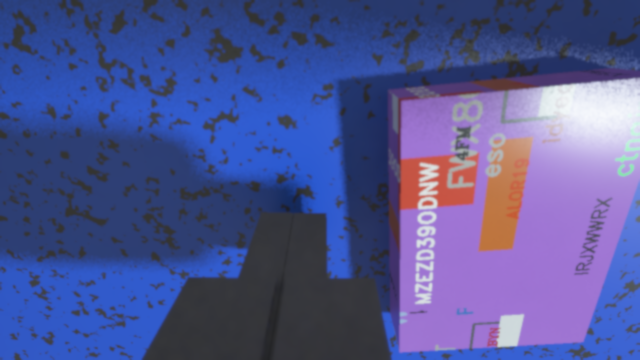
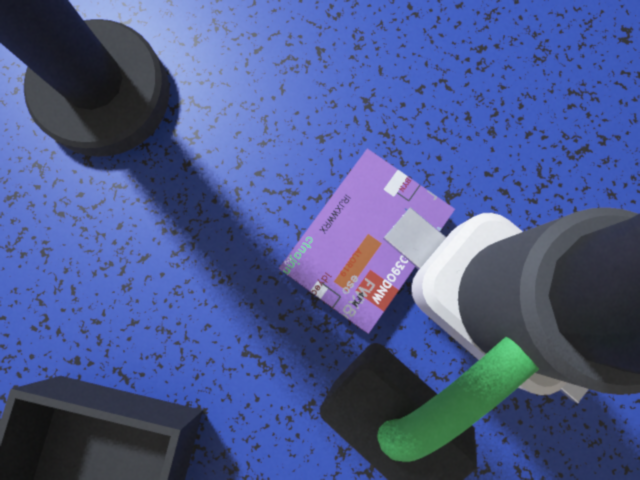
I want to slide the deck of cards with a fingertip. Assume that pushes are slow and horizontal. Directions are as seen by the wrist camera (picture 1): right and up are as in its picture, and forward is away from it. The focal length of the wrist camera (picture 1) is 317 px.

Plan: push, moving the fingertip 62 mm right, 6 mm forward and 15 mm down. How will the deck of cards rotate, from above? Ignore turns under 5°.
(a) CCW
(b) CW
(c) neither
a

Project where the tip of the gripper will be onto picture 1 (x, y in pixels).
(463, 277)

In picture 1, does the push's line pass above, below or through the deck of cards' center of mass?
Below it
